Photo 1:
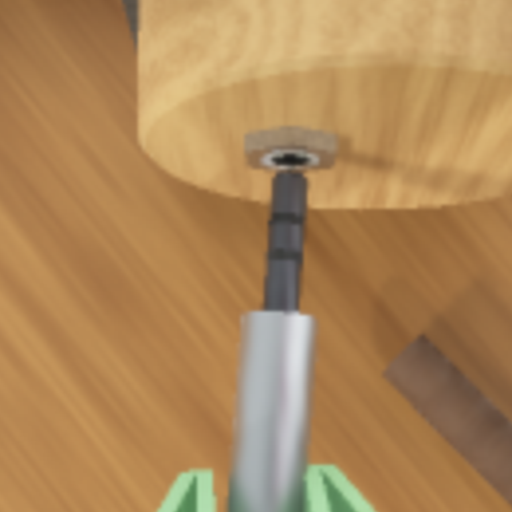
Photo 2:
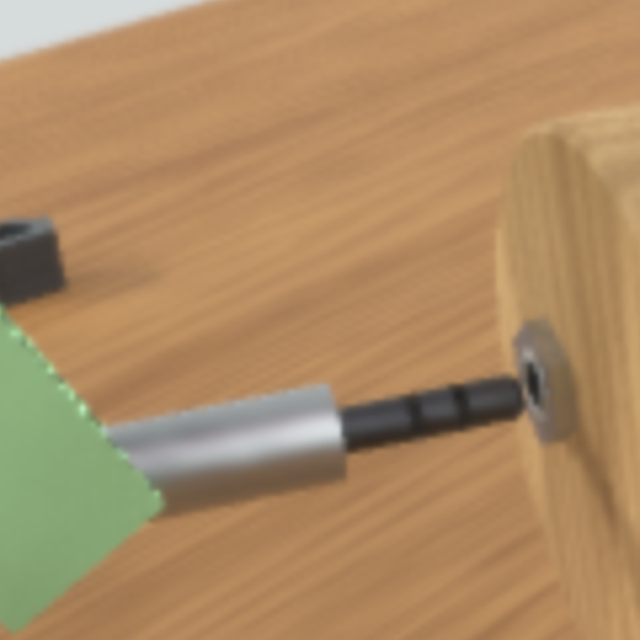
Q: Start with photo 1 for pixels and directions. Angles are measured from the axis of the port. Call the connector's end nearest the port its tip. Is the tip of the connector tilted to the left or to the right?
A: The tip is tilted to the right.
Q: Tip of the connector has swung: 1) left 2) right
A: 2
